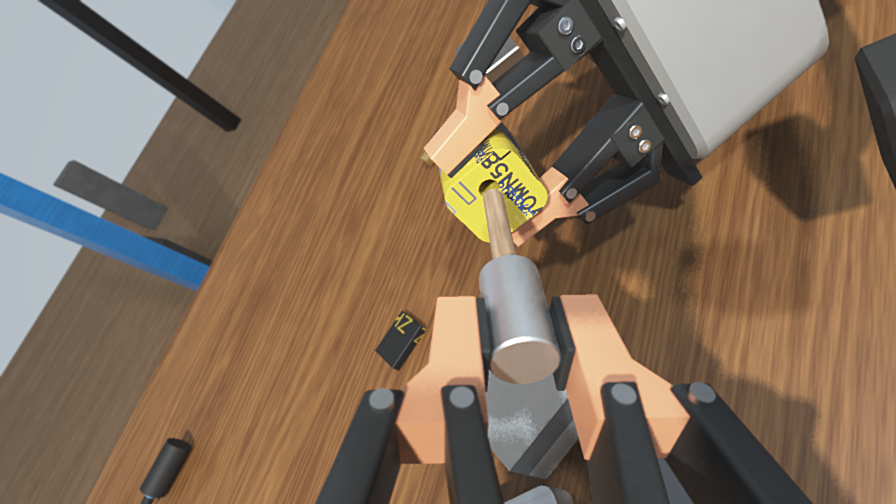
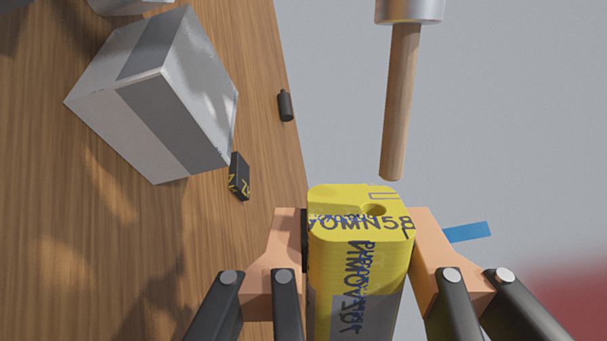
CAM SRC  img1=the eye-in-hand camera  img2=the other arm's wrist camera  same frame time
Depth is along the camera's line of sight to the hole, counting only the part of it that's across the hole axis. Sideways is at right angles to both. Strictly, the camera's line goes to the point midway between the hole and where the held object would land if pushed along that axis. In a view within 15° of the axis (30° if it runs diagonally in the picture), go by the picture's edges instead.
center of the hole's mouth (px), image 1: (489, 189)
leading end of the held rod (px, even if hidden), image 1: (492, 196)
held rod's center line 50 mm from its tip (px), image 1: (511, 295)
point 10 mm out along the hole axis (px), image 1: (494, 201)
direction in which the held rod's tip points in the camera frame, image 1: [-0.03, -0.62, 0.78]
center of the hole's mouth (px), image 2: (373, 208)
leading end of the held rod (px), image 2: (390, 178)
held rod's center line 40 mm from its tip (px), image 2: (405, 35)
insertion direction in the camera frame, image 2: [-0.01, 0.89, 0.46]
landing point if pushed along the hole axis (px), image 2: (384, 211)
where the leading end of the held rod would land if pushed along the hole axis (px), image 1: (486, 180)

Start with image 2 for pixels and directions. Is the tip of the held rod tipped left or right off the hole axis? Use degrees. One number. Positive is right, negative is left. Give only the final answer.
+2.1

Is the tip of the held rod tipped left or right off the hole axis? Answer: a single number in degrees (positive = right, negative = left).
+2.1

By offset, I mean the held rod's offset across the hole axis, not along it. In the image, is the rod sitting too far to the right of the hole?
Yes

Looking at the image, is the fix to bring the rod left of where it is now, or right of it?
The fix is to bring it left.

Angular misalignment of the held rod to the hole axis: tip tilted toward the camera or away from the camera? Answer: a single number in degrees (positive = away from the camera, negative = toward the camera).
-5.5

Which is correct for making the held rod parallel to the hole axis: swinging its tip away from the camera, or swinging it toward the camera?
away

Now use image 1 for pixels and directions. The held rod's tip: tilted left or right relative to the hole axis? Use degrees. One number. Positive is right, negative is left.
+5.4

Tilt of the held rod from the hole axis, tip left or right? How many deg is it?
right, 5.4°
